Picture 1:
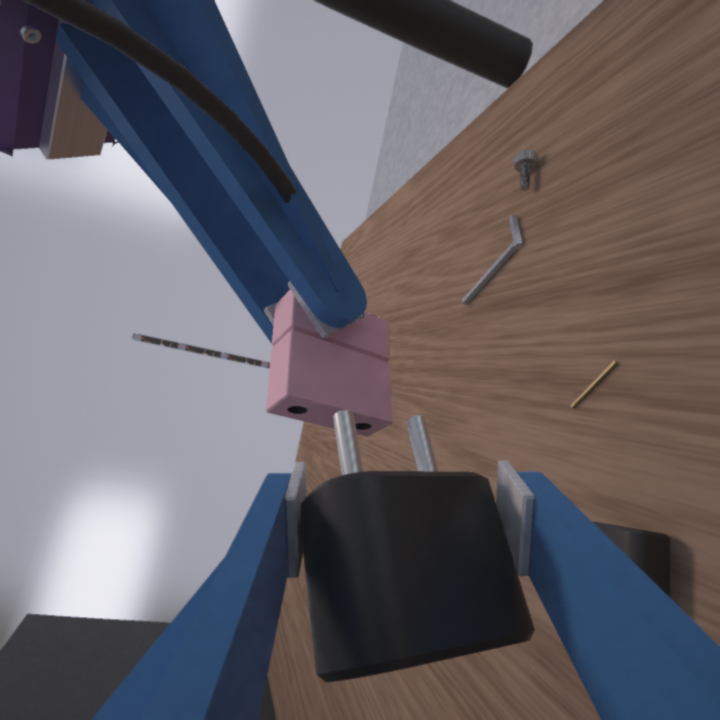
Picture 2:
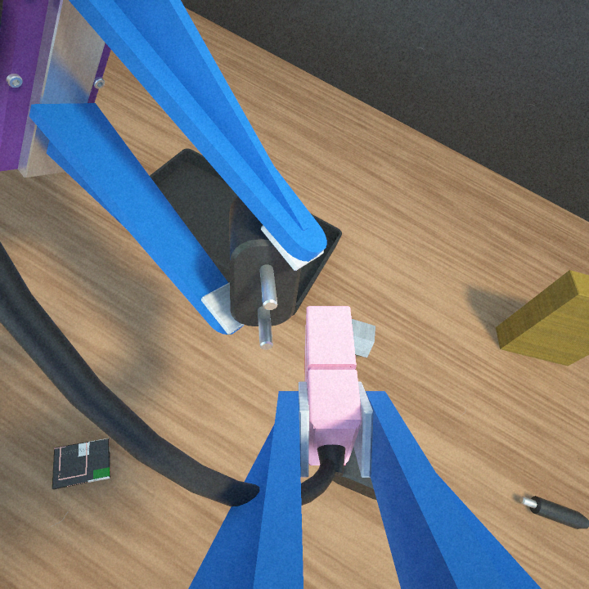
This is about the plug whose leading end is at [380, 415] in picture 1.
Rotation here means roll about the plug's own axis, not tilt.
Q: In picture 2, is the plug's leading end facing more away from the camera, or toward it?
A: Toward

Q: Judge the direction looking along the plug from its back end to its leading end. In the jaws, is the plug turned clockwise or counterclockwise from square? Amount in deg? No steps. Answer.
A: 28 degrees clockwise

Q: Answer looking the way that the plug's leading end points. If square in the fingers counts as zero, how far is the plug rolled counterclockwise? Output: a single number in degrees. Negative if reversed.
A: -28

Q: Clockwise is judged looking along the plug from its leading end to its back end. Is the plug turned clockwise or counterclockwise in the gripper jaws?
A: Counterclockwise
